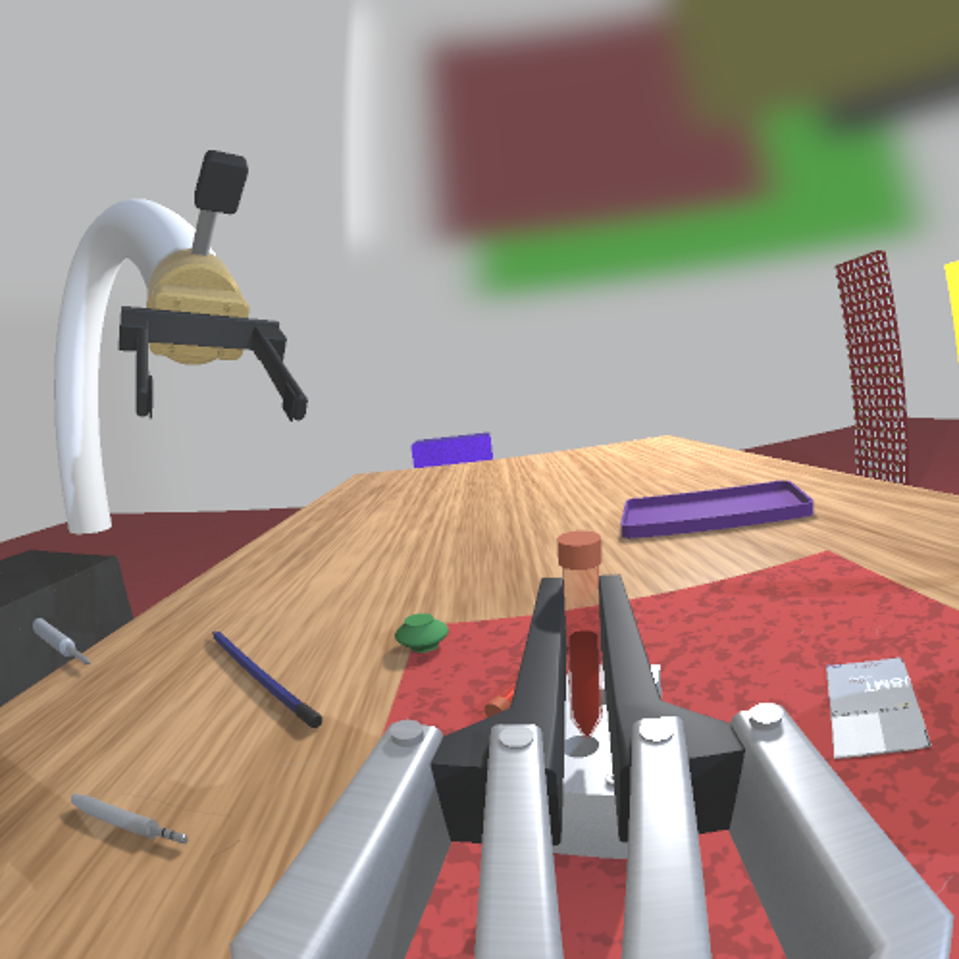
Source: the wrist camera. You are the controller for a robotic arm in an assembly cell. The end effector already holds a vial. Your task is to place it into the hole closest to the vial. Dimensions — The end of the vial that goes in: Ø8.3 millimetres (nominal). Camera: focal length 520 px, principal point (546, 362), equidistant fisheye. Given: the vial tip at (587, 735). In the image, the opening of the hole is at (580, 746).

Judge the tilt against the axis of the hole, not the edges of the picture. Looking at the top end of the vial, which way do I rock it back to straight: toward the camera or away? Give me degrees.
Away from the camera, 3°

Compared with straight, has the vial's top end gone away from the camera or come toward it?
Toward

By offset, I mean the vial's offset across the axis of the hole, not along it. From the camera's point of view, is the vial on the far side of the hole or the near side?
The near side

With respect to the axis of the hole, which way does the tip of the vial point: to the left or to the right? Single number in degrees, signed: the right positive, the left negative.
-3
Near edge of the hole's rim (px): (581, 757)
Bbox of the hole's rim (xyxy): [561, 735, 599, 757]
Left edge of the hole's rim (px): (561, 748)
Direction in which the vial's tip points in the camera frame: [0.06, 1.00, 0.01]
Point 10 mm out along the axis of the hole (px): (576, 719)
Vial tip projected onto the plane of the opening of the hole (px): (588, 751)
